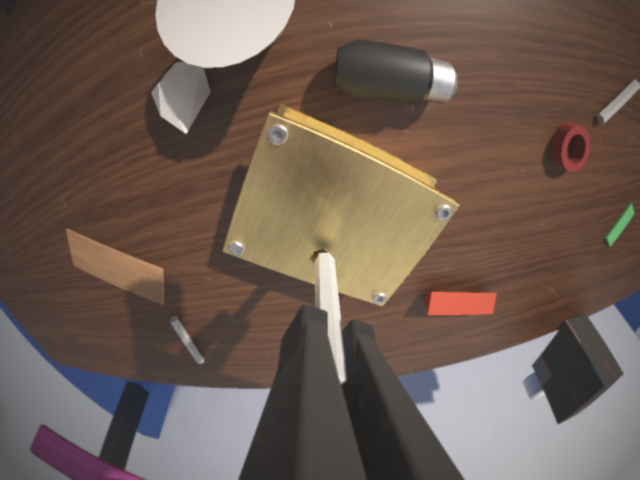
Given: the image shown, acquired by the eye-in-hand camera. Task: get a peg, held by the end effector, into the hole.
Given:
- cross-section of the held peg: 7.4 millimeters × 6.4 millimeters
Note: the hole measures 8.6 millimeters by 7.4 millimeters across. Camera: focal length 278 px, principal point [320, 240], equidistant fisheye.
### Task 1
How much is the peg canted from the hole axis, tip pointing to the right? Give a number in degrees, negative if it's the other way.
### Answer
-1.0
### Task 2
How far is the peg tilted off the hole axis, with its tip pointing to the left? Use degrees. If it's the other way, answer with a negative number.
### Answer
1.0
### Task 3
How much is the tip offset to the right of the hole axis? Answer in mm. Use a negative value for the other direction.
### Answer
2
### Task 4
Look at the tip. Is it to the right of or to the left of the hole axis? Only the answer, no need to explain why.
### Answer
right
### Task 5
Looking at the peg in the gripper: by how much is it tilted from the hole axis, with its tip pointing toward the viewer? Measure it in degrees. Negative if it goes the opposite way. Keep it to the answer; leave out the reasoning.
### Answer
-6.4
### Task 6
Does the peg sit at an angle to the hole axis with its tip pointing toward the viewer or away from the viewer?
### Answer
away
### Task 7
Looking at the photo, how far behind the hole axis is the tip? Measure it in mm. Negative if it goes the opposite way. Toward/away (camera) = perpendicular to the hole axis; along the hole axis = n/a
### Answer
-3
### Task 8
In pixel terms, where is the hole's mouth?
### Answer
[320, 258]
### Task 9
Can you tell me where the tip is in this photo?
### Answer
[324, 259]
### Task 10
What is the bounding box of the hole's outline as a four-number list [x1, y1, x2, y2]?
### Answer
[310, 250, 330, 265]
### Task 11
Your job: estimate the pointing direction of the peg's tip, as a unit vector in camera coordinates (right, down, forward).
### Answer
[-0.01, -0.45, 0.89]
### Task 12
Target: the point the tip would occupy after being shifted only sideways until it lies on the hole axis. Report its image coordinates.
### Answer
[320, 265]
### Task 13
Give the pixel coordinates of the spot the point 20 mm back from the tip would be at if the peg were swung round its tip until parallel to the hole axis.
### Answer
[325, 295]
